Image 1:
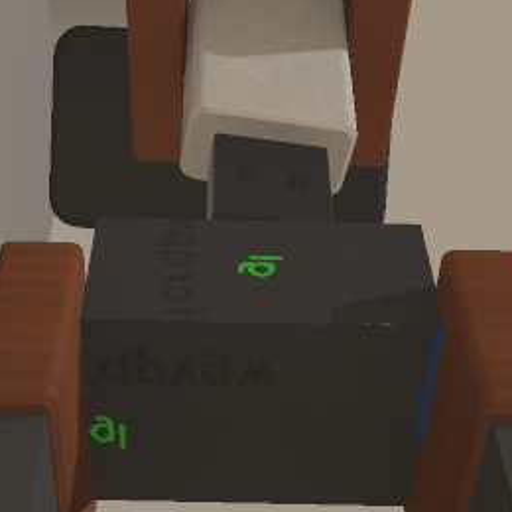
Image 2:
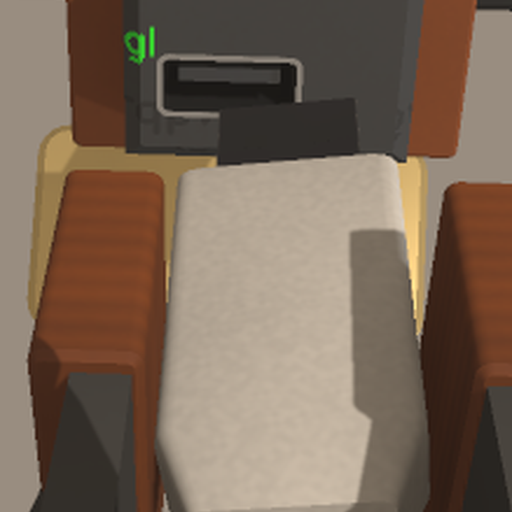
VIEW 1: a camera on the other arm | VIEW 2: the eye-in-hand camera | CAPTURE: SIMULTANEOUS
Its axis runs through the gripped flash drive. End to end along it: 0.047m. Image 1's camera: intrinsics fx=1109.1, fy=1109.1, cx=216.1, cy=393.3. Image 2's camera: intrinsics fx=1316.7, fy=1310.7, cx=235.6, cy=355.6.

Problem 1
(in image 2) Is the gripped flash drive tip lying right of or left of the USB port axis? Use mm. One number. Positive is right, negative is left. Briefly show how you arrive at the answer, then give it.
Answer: Tip at (289, 123), USB port at (229, 87)
Gap along the axis ≈ 9.3 mm
Pushed straight in, it lands at (287, 83)
Its miss has a component of 58.1 px right
Scale that way ≈ 10.58 px/mm
Offset = 58.1 / 10.58 = 5.5 mm
Answer: +5.5
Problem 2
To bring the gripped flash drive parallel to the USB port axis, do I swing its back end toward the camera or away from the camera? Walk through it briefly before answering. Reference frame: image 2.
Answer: If it were straight, the gripped flash drive would be seen about 23° from end-on
It's seen about 34° from end-on
Its back end leans 34 - 23 = 11° away from the camera, so its tip points toward the camera
Answer: toward
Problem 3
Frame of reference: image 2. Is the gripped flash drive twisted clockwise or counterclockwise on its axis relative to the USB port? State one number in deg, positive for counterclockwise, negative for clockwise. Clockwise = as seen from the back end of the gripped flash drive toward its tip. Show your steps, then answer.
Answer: Across its tip, its midline runs from (221, 129) to (357, 117)
Matched to the USB port, that would run from (221, 121) to (356, 125)
So it's rolled about 8° counterclockwise
Answer: +8
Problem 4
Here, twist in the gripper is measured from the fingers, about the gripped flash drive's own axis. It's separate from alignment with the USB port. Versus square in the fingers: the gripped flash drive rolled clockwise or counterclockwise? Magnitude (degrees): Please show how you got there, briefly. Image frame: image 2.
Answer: Across its tip, its midline runs from (221, 129) to (357, 117)
Square in the fingers, that would run from (221, 121) to (356, 125)
So it's rolled about 8° counterclockwise
Answer: counterclockwise, 8 deg
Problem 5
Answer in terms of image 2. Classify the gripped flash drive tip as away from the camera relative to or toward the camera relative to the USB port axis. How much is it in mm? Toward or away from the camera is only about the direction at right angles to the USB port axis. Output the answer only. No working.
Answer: toward, 0.3 mm
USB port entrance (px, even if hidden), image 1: (213, 284)
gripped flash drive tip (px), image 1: (269, 234)
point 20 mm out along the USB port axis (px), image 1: (215, 172)
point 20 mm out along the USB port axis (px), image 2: (224, 179)
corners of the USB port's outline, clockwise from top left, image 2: (162, 59), (297, 63), (294, 114), (162, 110)
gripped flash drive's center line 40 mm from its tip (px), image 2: (293, 458)
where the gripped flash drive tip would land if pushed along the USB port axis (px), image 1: (272, 290)
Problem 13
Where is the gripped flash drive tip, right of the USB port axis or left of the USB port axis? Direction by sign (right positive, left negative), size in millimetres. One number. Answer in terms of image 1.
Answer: +5.4
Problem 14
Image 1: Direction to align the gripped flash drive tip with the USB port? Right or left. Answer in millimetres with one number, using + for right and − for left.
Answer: -5.4
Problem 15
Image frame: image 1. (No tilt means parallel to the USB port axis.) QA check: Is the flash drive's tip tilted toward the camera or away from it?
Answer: The tip is tilted 10° away from the camera.
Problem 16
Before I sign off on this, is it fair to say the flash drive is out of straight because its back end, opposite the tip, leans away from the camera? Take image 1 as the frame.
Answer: No
